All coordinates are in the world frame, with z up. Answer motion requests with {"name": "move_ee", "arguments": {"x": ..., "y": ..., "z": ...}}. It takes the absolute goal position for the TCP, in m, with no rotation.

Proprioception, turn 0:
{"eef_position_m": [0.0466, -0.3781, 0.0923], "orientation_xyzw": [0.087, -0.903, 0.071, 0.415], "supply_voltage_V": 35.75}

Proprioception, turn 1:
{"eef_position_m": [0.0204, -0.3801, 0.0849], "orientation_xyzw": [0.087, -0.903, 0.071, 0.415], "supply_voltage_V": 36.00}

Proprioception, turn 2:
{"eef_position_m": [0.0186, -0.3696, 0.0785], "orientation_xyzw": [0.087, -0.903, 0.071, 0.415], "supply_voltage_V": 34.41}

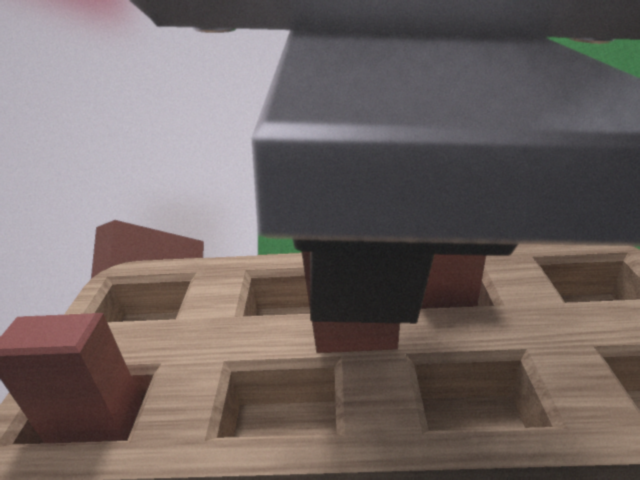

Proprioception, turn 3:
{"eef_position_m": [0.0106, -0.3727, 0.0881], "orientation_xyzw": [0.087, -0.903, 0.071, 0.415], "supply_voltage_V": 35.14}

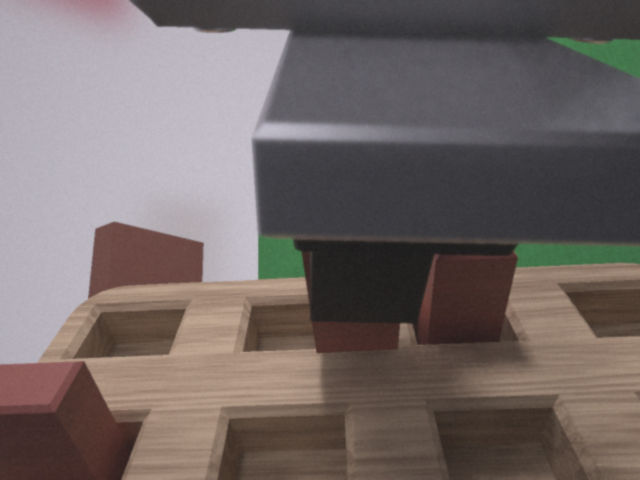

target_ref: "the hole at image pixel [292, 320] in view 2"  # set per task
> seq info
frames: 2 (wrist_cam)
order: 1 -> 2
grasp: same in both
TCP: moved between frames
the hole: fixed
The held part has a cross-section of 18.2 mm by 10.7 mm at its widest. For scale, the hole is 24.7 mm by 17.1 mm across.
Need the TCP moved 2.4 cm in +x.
{"name": "move_ee", "arguments": {"x": 0.0346, "y": -0.3727, "z": 0.0881}}
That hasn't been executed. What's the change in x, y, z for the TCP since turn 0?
[-0.0360, 0.0054, -0.0042]
